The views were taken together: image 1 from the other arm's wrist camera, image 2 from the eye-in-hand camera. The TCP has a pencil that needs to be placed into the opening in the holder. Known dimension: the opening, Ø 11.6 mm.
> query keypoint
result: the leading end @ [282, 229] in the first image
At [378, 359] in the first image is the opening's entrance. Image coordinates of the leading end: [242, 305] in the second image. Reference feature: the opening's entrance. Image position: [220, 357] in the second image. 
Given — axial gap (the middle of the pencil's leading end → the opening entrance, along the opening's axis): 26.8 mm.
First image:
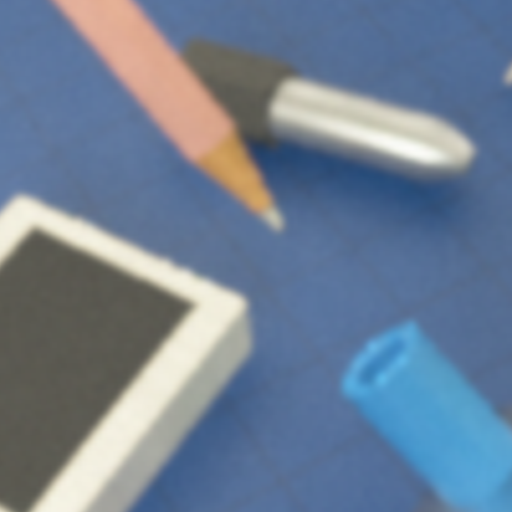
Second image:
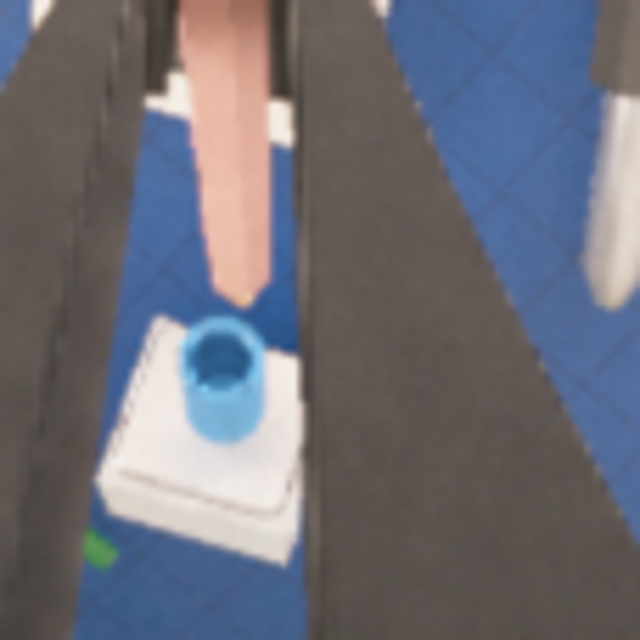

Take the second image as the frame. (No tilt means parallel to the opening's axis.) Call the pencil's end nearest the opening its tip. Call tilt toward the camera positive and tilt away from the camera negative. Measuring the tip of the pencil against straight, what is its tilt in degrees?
-5.6°
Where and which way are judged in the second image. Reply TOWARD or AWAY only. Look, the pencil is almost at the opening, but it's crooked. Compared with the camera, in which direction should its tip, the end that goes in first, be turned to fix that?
TOWARD
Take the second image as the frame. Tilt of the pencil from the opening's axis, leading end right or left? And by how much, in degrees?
right, 0.7°
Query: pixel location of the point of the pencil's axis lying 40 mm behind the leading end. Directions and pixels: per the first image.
[127, 41]
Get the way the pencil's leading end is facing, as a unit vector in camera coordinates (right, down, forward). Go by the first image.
[0.57, 0.65, 0.51]
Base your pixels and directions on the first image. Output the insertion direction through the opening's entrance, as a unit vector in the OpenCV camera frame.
[0.64, 0.63, 0.44]
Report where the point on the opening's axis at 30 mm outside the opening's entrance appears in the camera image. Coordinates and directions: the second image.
[215, 295]
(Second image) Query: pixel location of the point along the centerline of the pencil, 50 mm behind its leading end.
[235, 198]
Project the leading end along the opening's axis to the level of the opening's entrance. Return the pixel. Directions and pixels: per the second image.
[244, 359]
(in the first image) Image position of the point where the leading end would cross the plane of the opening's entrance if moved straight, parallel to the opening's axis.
[388, 341]
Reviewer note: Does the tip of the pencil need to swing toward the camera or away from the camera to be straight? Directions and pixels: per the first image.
The tip needs to swing 4.1° toward the camera.
